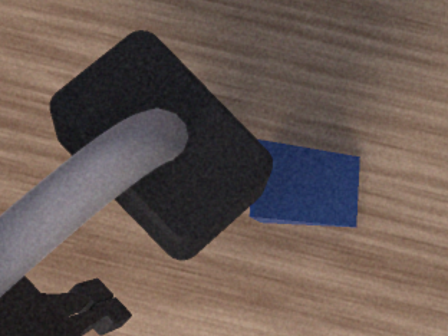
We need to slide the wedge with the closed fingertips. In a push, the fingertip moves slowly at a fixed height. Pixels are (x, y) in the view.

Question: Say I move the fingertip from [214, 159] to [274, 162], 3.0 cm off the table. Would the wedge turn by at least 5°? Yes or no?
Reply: Yes
